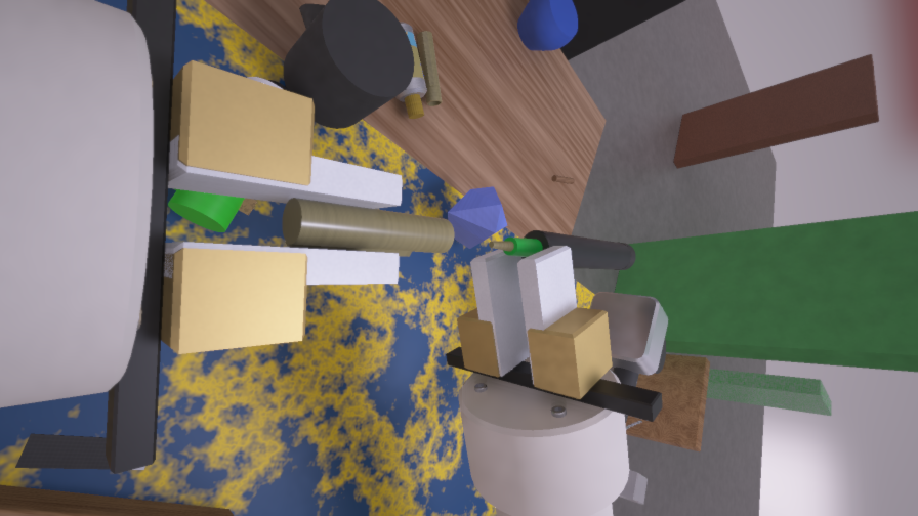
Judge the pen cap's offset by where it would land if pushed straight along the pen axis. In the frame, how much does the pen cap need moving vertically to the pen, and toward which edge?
1 mm, toward the bottom edge
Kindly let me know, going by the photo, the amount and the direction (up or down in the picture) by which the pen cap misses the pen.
Up, 1 mm
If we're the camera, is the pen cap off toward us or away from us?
away from us
